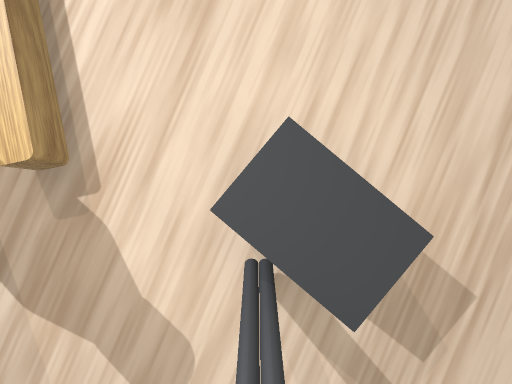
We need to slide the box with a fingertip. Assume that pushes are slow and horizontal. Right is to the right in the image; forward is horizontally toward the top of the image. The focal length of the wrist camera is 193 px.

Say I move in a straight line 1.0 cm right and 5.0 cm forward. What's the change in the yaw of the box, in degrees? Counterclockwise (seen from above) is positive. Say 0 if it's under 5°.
-43

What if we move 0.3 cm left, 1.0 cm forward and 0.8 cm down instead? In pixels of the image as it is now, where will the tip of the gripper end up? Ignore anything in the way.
(253, 244)

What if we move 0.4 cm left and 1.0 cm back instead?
(250, 286)

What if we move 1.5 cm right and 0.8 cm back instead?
(286, 283)
